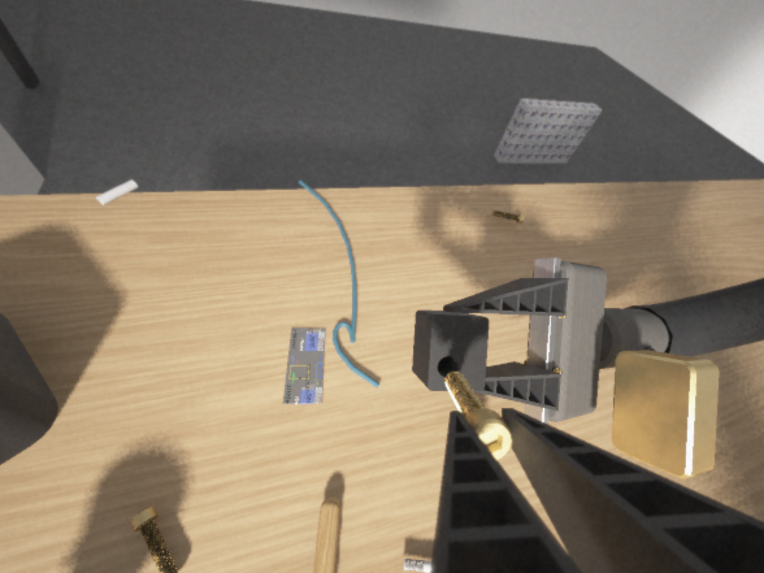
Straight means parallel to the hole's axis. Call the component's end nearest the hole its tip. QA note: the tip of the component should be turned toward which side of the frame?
Left
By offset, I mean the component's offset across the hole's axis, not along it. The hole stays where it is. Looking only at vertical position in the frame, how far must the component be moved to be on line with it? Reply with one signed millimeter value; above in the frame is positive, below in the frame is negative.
+4 mm
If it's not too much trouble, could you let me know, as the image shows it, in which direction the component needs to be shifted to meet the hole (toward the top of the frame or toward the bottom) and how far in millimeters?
Toward the top of the frame, 4 mm
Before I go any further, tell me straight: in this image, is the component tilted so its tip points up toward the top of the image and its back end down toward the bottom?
Yes
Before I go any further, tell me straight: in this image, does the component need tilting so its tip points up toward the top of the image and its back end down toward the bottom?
No
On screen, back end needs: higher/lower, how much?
Higher, 5°
